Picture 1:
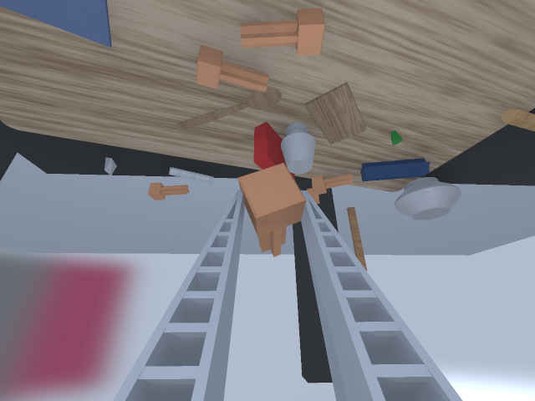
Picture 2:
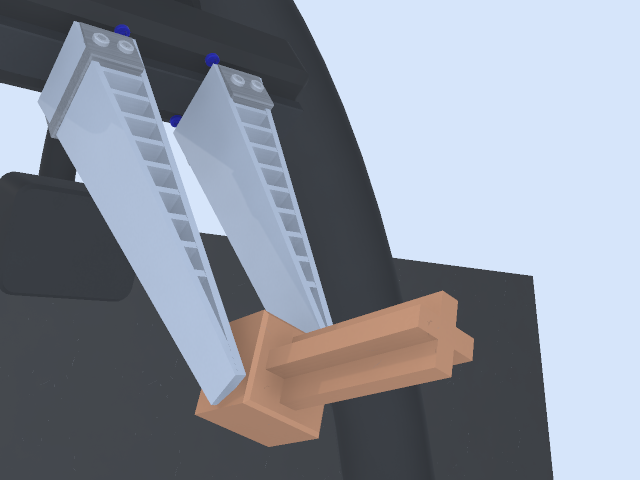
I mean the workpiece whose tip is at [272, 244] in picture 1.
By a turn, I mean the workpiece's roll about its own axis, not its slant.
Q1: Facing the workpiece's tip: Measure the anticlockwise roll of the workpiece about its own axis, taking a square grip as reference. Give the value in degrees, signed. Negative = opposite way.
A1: -21.6
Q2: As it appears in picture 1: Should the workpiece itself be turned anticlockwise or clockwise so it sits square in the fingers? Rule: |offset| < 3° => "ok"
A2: clockwise
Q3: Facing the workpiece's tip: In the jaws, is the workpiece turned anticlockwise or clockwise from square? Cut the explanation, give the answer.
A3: clockwise
